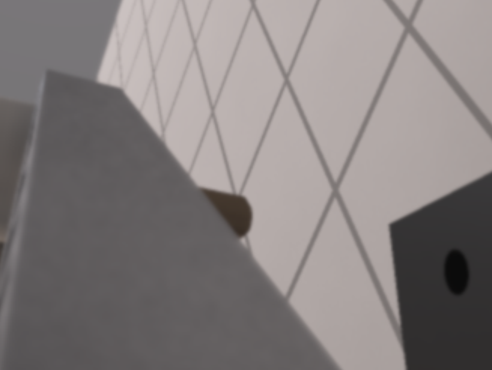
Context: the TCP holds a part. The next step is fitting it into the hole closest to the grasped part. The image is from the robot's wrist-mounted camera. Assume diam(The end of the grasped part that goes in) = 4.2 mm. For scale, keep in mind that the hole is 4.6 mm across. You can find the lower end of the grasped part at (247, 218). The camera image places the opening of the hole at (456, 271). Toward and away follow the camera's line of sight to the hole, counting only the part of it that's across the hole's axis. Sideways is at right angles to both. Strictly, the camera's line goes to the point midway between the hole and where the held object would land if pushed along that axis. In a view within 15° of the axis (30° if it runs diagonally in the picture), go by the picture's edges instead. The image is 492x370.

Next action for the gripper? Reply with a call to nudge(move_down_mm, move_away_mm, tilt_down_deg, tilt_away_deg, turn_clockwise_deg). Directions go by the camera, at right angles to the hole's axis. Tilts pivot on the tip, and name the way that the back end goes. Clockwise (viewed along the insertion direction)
nudge(0.5, 0.2, -1, -1, 0)
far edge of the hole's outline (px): (443, 268)
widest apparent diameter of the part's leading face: 29 px
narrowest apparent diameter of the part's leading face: 9 px
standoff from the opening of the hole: 24.0 mm
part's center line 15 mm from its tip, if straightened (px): (112, 187)
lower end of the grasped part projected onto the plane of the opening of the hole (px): (457, 267)
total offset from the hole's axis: 0.5 mm
